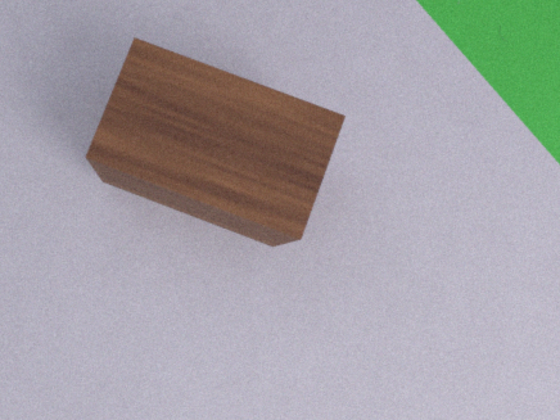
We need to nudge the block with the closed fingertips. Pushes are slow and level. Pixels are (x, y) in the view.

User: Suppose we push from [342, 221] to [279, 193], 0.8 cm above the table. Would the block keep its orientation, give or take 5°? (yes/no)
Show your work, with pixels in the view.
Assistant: In the view, it goes mostly left.
The center of mass is at [210, 152]. Projected to the push's height, it's at [207, 160].
The push's line passes through the center of mass.
Pushing left, through the center of mass, slides it with almost no turn.
Answer: yes
